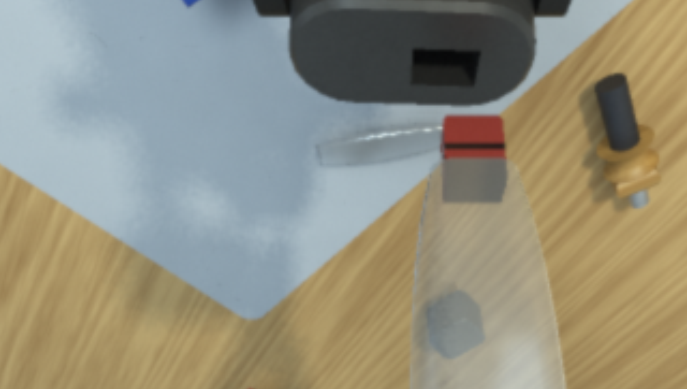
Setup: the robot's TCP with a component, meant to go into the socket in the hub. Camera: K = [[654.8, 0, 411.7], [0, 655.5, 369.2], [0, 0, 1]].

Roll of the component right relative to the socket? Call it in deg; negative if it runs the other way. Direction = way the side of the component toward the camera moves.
-1

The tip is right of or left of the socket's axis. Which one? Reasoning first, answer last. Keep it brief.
Tip at (470, 127), socket at (444, 68)
Gap along the axis ≈ 7.2 mm
Pushed straight in, it lands at (468, 83)
Its miss has a component of 23.6 px right
Scale that way ≈ 7.47 px/mm
Offset = 23.6 / 7.47 = 3.2 mm
Answer: right

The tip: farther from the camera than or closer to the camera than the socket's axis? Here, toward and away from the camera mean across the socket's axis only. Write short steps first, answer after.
Tip at (470, 127), socket at (444, 68)
Gap along the axis ≈ 7.2 mm
Pushed straight in, it lands at (468, 83)
Its miss has a component of 16.7 px farther from the camera
Scale that way ≈ 5.47 px/mm
Offset = 16.7 / 5.47 = 3.1 mm
Answer: farther

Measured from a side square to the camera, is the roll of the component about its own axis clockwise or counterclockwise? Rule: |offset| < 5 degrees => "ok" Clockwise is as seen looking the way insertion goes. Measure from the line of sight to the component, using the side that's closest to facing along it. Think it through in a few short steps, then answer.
Across its tip, its midline runs from (444, 127) to (495, 127)
Square to the camera, that would run from (444, 130) to (496, 124)
So it's rolled about 9° clockwise
Answer: clockwise
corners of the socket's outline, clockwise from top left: (412, 48), (481, 50), (474, 87), (410, 84)
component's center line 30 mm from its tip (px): (483, 337)
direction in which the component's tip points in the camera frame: [-0.02, -0.95, 0.33]
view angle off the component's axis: 51 degrees
